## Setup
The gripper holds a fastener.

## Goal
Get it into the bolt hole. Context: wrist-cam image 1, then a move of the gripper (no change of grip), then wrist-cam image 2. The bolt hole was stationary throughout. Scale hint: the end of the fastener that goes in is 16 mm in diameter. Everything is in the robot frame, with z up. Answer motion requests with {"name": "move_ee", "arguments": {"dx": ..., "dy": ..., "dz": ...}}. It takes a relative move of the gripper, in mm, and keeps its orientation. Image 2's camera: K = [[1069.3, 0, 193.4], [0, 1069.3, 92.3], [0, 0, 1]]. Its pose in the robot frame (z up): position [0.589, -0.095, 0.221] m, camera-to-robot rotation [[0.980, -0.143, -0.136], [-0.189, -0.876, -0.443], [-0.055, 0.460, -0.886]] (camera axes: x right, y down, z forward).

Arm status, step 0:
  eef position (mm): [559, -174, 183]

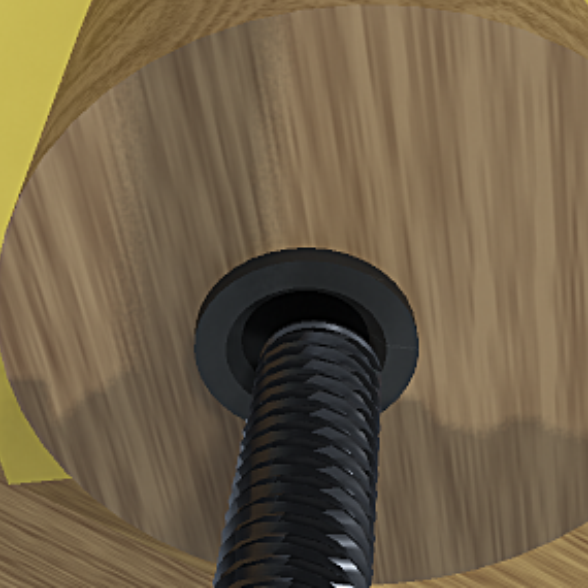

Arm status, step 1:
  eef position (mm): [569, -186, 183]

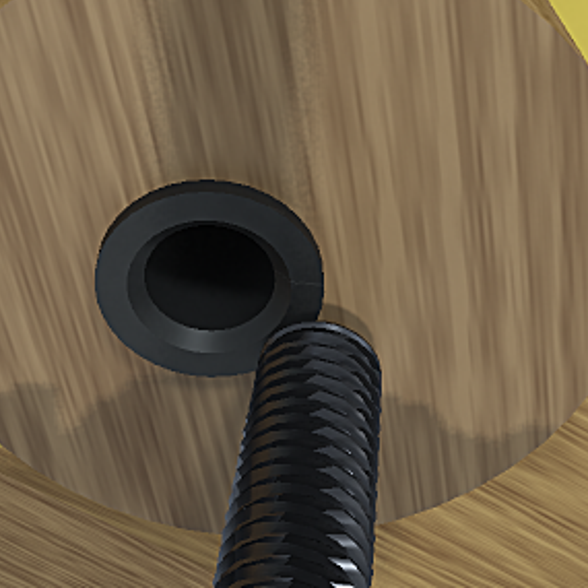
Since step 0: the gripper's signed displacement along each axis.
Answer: [10, -12, 0]
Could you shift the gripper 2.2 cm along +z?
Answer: {"name": "move_ee", "arguments": {"dx": 0, "dy": 0, "dz": 22}}
